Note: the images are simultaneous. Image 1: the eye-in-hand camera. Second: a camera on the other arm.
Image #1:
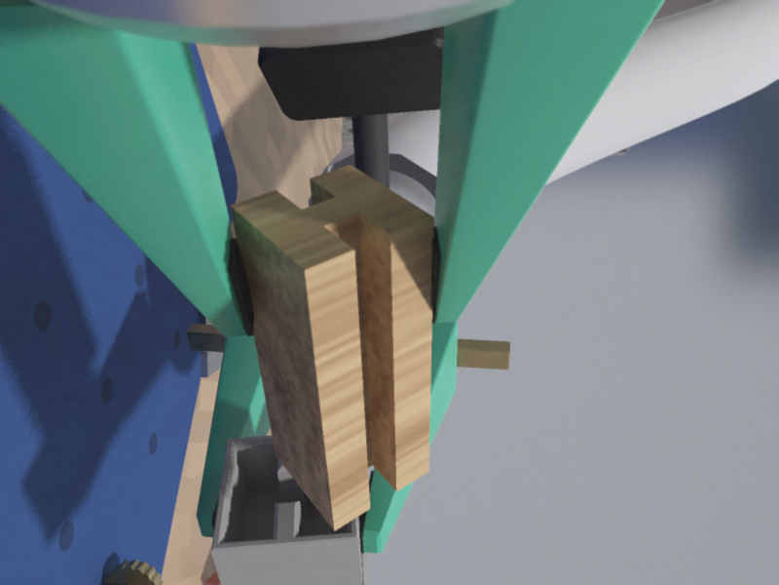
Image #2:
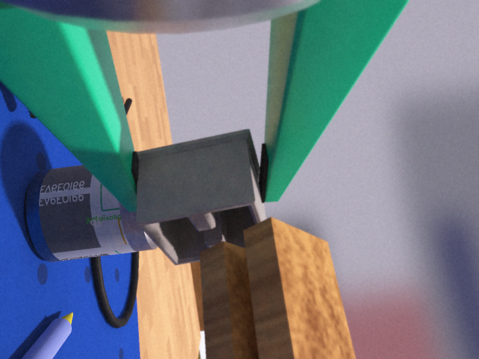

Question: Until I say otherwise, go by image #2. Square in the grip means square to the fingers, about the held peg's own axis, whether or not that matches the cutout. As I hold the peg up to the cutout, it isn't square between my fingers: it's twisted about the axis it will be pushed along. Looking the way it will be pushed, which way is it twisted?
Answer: Counterclockwise
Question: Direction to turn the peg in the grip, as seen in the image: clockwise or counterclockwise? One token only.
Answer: clockwise
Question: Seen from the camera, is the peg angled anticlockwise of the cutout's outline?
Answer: Yes
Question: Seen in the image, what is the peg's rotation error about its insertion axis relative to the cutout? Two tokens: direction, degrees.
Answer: anticlockwise 32.0
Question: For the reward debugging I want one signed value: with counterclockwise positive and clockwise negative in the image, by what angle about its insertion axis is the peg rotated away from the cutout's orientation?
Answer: 32.0°
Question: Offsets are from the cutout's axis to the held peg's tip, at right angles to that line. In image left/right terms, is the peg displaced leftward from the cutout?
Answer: No
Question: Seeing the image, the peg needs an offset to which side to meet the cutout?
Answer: The left
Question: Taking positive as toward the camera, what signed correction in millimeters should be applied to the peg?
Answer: -2.2 mm
